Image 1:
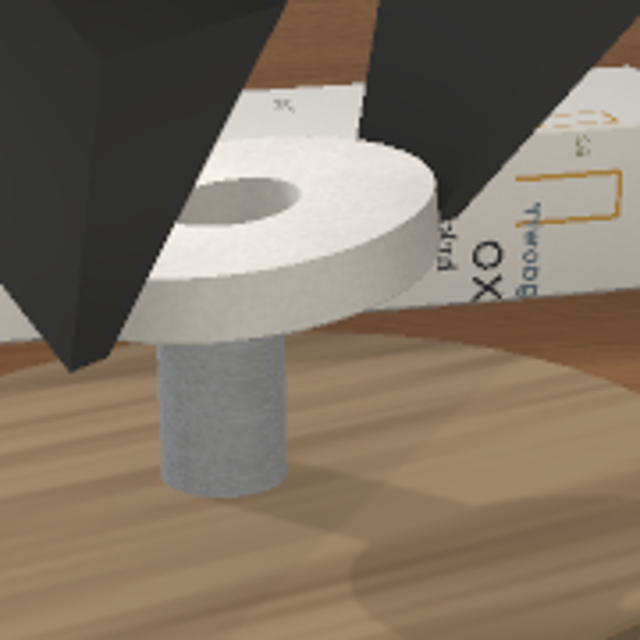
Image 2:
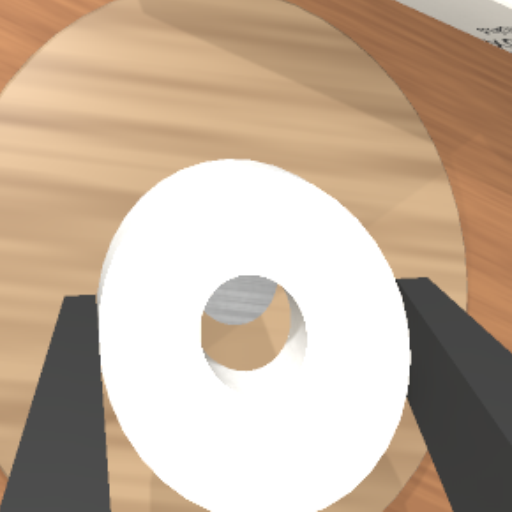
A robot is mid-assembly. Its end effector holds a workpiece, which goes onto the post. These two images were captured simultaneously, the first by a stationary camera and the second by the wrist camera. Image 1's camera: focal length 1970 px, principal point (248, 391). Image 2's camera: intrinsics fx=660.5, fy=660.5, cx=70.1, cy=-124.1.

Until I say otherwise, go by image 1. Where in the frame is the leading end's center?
(239, 264)
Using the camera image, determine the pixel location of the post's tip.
(218, 278)
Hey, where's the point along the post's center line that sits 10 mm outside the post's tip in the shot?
(215, 182)
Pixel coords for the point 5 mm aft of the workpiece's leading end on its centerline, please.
(233, 217)
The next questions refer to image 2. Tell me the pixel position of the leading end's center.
(240, 313)
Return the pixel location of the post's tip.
(233, 272)
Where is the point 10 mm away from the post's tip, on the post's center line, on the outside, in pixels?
(261, 298)
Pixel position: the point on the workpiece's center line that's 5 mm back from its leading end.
(250, 329)
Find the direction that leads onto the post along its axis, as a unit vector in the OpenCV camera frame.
[-0.12, 0.25, 0.96]
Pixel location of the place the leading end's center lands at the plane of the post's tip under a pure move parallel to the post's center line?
(234, 306)
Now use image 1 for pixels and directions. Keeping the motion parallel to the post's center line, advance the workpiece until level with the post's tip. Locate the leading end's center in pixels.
(240, 288)
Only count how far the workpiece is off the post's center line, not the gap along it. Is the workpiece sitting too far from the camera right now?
No
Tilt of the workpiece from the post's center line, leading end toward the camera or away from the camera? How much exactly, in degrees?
away, 4.1°
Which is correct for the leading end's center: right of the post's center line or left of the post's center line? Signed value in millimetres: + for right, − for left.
2.2
